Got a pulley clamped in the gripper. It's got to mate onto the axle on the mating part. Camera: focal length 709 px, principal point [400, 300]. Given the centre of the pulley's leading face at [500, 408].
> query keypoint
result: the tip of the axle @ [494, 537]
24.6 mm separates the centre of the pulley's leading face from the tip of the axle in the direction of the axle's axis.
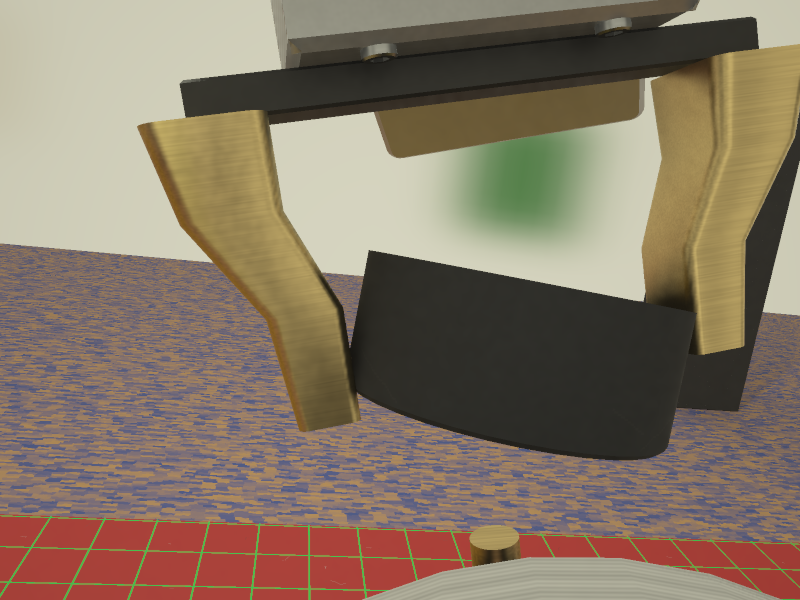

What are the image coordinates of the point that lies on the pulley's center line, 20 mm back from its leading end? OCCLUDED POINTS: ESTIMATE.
[524, 287]
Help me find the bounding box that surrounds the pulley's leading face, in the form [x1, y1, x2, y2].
[343, 369, 665, 462]
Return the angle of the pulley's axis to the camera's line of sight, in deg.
80°
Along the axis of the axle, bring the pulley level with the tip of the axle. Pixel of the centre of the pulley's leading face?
[513, 548]
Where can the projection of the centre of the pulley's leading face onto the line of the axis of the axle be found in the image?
[481, 401]
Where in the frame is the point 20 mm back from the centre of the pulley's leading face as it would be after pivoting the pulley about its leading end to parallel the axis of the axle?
[489, 286]
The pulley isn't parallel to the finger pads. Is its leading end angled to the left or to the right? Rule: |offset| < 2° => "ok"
left
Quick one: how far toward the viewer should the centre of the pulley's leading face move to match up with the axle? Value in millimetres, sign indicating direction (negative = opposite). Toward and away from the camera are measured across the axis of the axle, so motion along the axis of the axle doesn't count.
-4
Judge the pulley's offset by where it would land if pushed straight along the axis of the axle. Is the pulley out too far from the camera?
No
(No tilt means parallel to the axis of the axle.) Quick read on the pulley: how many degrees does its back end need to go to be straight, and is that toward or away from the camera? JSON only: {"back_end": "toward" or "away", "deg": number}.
{"back_end": "toward", "deg": 8}
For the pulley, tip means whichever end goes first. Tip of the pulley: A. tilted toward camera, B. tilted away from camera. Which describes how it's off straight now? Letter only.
A
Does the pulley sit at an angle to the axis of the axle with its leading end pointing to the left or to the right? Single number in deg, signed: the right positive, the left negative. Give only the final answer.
-17
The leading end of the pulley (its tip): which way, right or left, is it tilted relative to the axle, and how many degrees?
Left, 17°
